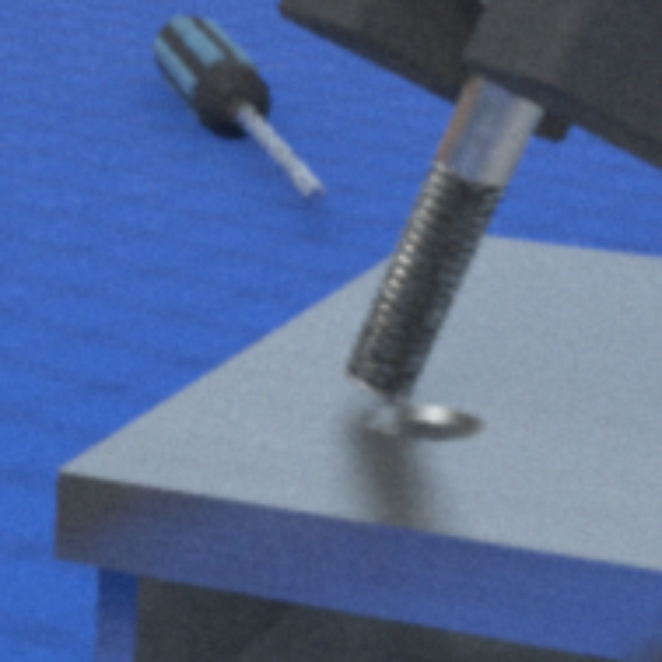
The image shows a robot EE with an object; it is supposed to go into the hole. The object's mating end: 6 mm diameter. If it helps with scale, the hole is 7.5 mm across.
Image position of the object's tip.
(376, 383)
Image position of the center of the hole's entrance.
(424, 422)
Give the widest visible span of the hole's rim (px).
101
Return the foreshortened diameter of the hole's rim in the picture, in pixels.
27
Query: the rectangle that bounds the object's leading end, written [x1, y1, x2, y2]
[341, 363, 411, 402]
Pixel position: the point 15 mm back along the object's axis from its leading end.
(456, 204)
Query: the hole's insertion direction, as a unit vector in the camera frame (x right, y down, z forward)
[-0.04, 0.93, 0.38]
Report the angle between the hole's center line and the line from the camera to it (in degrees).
74
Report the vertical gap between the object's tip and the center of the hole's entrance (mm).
1
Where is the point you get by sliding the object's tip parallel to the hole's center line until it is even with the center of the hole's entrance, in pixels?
(375, 396)
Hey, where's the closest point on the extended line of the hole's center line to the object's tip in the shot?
(426, 409)
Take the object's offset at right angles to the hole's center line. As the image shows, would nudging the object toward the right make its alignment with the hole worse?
No
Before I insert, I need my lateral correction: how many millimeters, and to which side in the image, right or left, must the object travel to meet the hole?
4 mm, right
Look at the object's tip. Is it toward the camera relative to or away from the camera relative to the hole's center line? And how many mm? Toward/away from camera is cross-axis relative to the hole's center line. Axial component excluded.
6 mm away
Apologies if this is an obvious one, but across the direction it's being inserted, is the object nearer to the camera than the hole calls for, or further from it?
further
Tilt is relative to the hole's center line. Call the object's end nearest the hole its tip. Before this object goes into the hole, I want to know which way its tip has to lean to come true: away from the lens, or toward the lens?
Toward the lens
